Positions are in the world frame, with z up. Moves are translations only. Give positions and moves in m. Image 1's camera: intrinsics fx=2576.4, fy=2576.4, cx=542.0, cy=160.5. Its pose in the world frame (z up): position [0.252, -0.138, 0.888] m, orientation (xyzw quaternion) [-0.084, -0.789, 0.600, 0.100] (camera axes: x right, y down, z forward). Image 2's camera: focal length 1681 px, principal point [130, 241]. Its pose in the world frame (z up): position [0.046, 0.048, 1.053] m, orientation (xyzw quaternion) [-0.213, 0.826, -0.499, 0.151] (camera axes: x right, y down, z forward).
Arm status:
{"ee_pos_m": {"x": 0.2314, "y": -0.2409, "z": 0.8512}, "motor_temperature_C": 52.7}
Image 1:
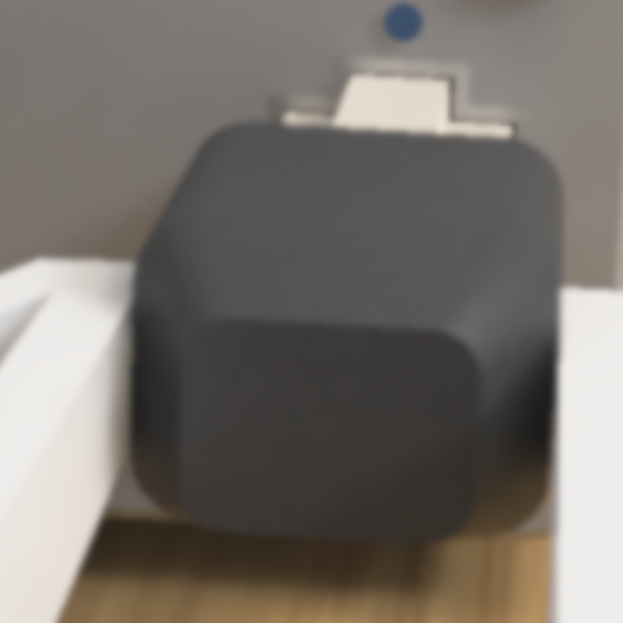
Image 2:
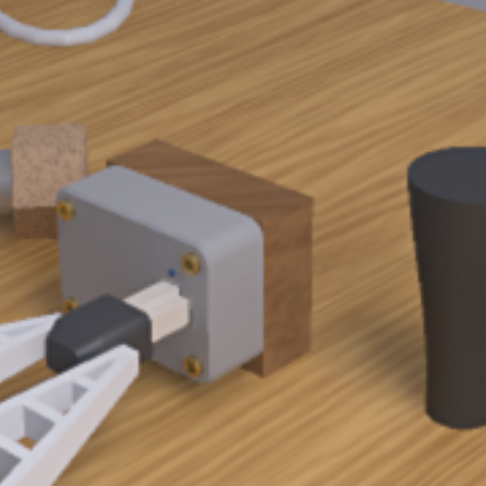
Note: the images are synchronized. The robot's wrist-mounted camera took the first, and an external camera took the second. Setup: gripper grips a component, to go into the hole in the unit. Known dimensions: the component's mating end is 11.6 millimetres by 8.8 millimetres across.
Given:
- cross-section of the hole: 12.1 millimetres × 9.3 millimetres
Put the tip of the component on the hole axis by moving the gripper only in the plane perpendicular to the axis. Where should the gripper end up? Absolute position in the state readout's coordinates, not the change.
{"x": 0.2314, "y": -0.2409, "z": 0.8510}
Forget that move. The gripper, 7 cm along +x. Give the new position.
{"x": 0.3014, "y": -0.2409, "z": 0.8512}
